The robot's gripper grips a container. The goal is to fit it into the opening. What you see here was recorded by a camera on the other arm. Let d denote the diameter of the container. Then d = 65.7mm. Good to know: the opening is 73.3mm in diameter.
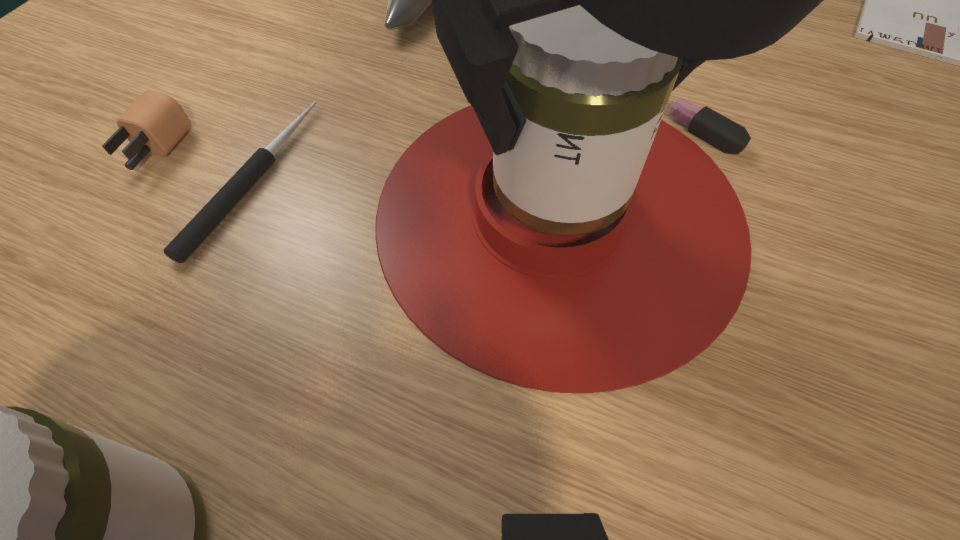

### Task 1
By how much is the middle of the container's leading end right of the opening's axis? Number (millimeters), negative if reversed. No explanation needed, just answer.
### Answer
2.8

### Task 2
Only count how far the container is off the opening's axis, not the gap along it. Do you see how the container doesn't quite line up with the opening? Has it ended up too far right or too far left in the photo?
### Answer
It's ended up too far right.

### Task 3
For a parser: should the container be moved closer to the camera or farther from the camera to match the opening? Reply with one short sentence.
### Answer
It should be moved farther from the camera.
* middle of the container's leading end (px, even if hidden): (561,181)
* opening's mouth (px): (555,186)
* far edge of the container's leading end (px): (570,136)
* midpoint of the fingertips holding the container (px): (575,99)
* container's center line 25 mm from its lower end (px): (569,143)
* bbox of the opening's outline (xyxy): [481, 134, 629, 247]
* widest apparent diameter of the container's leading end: 130 px
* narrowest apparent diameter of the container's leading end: 97 px
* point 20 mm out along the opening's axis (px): (560,158)
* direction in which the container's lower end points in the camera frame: [0.01, 0.53, 0.85]
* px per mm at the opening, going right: 2.0
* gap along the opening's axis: 9.9 mm
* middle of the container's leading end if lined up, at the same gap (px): (557,172)
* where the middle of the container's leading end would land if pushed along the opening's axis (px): (559,195)
